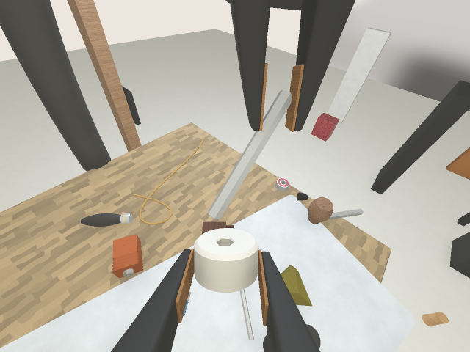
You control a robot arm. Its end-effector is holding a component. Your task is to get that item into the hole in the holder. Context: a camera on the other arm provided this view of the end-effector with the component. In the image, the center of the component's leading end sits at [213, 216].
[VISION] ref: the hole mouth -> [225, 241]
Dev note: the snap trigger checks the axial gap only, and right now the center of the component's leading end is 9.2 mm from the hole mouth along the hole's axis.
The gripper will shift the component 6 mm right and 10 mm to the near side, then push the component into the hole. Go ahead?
No. Tilt the component's tail end 30° left and 3° to the far side, pivoting on its tip. Twist it 18° counterclockwise, as seen from its tail end. Then make that move, and guide it straight in.
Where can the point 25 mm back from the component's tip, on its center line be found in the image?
[238, 174]
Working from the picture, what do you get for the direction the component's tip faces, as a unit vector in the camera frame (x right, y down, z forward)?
[-0.51, 0.85, 0.13]
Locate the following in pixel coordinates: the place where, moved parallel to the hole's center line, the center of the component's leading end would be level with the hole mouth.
[213, 232]
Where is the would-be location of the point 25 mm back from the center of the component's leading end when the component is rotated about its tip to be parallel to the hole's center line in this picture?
[213, 167]
